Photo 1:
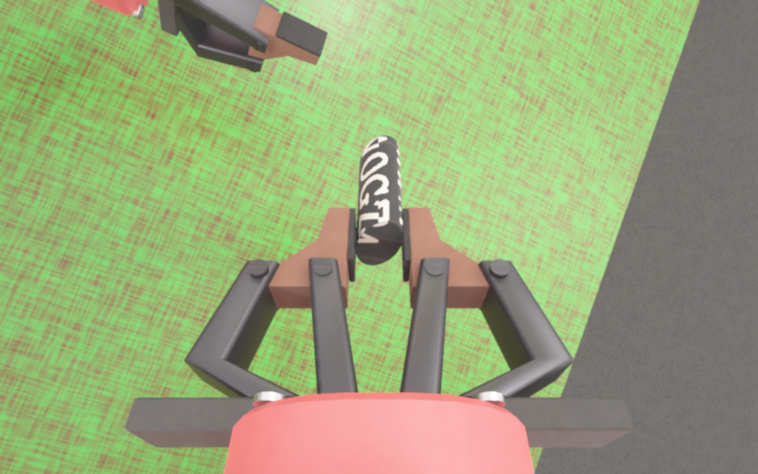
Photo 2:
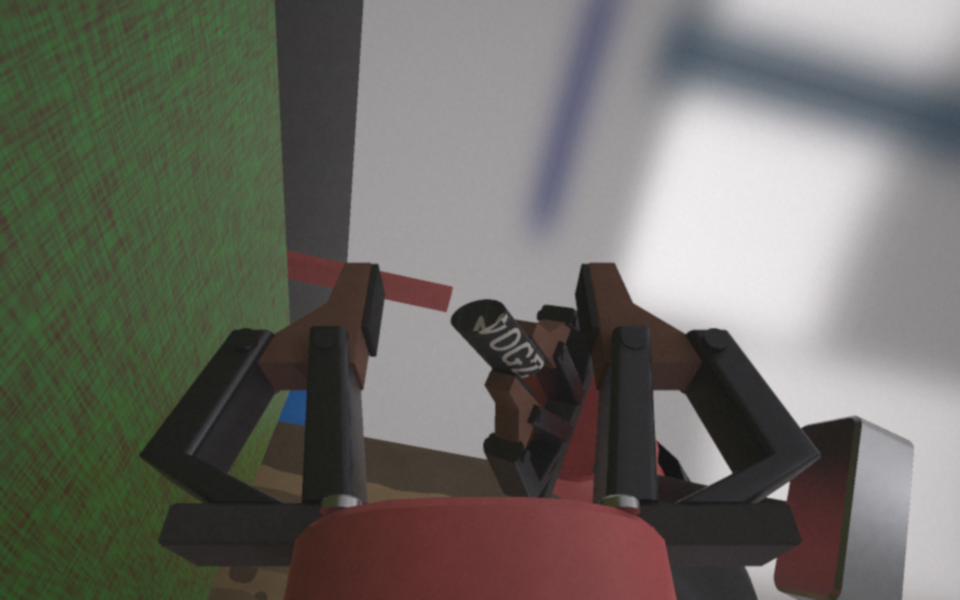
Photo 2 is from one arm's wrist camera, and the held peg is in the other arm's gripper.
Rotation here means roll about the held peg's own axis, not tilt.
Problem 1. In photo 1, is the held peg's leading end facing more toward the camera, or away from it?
Away

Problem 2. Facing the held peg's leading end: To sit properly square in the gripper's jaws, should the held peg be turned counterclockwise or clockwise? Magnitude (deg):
18.2 degrees clockwise

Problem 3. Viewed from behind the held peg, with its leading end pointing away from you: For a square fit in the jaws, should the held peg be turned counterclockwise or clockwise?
Counterclockwise

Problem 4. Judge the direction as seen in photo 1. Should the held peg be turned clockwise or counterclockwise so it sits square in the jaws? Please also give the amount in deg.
18.2 degrees counterclockwise
